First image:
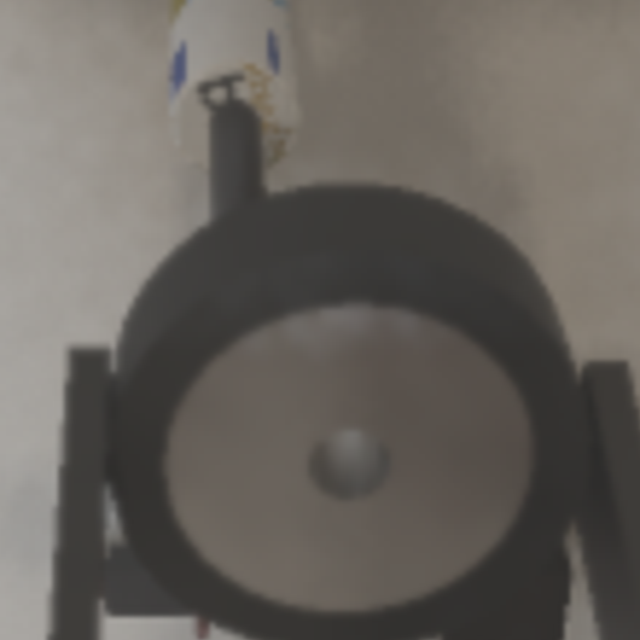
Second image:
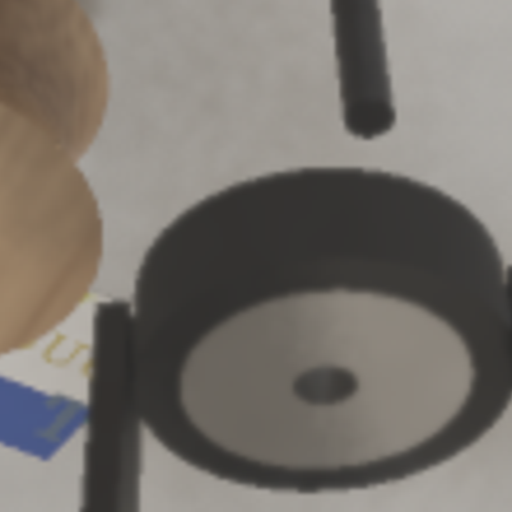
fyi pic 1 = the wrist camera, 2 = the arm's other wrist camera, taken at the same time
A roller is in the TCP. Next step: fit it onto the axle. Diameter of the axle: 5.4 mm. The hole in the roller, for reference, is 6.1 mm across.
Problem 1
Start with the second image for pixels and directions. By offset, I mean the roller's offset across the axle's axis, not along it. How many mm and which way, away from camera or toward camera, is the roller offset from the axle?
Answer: 4.1 mm away from the camera.
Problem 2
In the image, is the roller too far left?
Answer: Yes
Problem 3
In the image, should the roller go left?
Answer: No
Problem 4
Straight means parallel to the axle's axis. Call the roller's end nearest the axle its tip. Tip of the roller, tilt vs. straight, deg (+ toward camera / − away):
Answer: 3°
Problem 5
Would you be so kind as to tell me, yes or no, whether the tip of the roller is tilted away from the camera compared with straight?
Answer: No
